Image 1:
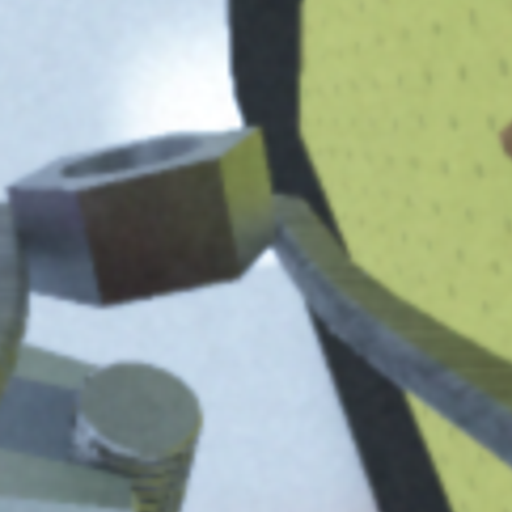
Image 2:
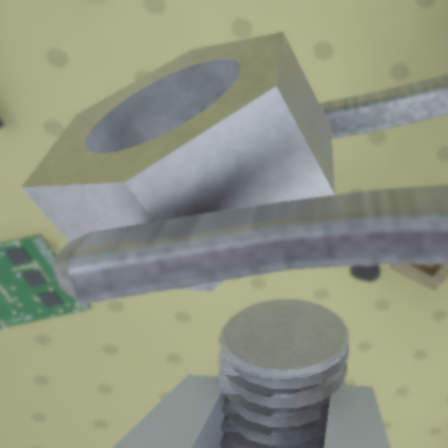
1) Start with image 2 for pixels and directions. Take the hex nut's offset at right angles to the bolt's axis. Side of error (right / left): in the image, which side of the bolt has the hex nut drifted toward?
Left

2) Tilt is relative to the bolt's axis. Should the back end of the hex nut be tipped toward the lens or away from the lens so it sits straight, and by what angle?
Away from the lens, 12°

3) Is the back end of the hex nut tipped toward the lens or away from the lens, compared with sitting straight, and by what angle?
Toward the lens, 12°

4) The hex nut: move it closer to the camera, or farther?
Closer

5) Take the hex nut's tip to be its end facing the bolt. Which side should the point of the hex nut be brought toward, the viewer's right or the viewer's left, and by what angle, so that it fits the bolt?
The viewer's left, 29°

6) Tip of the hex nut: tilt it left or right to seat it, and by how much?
Left by 29°
